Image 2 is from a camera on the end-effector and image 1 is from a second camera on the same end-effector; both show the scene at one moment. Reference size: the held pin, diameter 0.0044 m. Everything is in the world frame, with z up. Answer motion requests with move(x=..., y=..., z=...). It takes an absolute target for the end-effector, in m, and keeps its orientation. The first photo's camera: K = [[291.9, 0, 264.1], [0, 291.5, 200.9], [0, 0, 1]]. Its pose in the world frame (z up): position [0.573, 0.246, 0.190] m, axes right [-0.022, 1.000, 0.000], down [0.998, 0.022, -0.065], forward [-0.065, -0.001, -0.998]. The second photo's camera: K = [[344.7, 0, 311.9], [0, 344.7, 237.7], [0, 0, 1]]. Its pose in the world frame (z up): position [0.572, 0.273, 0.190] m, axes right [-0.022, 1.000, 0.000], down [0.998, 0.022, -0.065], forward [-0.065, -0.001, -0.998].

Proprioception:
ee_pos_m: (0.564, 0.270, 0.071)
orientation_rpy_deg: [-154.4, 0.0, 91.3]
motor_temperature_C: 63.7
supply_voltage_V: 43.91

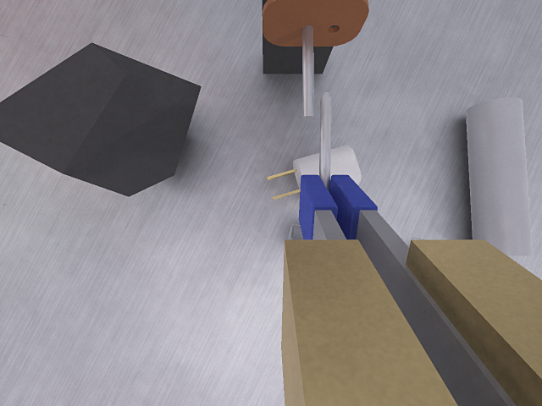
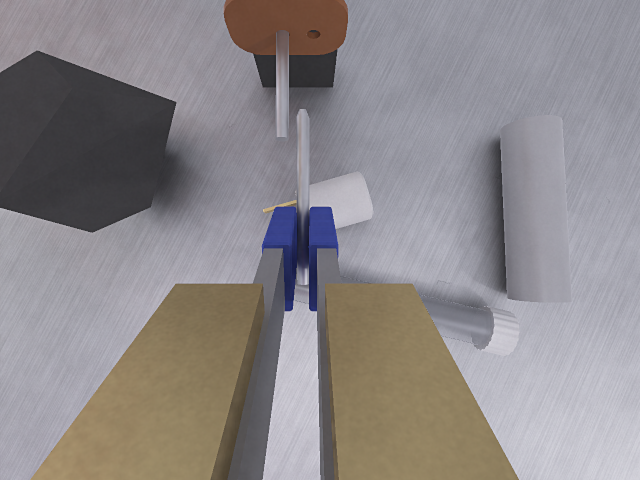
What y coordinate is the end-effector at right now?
0.270
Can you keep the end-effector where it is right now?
move(x=0.564, y=0.270, z=0.071)
